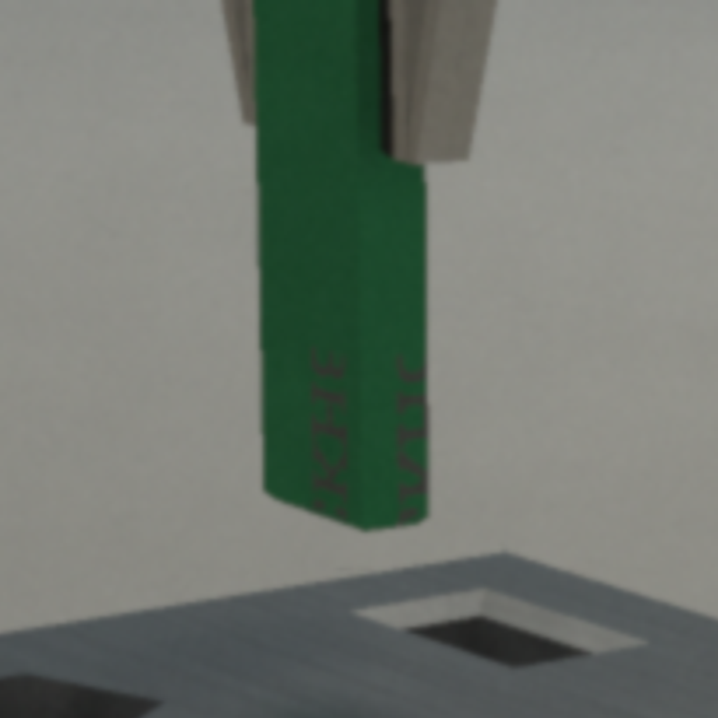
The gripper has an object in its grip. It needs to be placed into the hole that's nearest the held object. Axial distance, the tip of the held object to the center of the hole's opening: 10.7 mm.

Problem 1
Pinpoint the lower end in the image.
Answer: [345, 512]

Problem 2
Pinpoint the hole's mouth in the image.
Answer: [498, 627]

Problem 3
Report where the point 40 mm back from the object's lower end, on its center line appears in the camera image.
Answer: [338, 46]

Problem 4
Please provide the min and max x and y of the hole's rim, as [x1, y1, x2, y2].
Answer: [378, 595, 620, 660]

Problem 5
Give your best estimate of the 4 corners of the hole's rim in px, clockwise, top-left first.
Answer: [378, 612], [480, 595], [620, 641], [518, 660]

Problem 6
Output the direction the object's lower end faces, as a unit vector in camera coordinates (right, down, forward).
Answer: [-0.05, 0.95, 0.30]

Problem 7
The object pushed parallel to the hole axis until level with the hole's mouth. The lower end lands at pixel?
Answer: [347, 631]

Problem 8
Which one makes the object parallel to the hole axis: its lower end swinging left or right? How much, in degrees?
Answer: 0 degrees

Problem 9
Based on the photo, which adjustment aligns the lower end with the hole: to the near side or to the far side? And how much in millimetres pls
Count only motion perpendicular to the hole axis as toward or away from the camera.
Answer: Far side, 2 mm

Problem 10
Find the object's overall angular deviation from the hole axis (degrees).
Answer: 0 degrees
